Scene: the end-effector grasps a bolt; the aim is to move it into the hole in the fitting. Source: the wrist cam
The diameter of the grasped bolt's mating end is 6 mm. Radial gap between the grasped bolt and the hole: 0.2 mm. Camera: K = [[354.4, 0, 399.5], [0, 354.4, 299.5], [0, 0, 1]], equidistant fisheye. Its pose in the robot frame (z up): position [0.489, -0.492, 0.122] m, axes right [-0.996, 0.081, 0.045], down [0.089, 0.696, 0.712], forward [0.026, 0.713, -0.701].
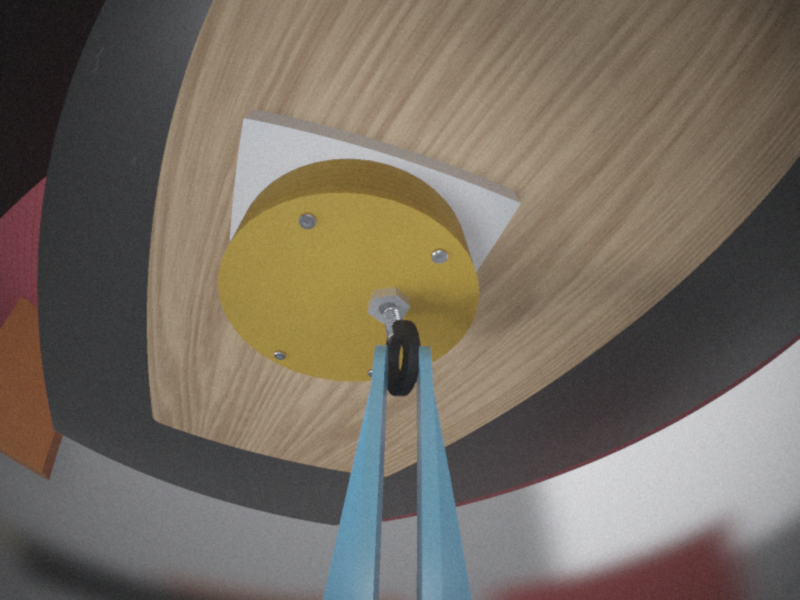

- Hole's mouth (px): [388, 309]
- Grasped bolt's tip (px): [391, 313]
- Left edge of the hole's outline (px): [379, 309]
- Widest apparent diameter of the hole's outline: 19 px
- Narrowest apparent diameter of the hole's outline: 13 px
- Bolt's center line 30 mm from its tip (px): [406, 387]
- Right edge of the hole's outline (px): [397, 309]
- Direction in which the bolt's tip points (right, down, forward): [-0.16, -0.67, 0.72]
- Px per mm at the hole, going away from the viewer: 2.0
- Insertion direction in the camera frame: [-0.05, -0.71, 0.70]
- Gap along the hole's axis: 1.1 mm
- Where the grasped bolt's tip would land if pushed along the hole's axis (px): [391, 310]

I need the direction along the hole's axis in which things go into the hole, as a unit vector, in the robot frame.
[0.00, 0.00, -1.00]

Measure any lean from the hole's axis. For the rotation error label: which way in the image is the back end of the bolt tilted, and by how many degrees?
Right, 6°

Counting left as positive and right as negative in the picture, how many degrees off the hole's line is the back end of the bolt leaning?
-6°

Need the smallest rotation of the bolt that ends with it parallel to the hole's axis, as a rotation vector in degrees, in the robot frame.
[-2, 7, 0]

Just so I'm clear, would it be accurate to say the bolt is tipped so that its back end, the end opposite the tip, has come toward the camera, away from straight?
Yes

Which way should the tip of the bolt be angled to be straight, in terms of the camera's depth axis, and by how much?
Toward the camera, 2°

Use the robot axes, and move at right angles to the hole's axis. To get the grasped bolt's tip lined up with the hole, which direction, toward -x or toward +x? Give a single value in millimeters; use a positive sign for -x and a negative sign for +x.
-0.9

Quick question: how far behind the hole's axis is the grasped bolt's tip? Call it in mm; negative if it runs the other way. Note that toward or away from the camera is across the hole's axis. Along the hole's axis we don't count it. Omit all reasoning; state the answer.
0.8

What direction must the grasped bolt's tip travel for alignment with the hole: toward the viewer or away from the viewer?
Toward

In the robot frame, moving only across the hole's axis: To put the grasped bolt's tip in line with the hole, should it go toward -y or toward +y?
-y
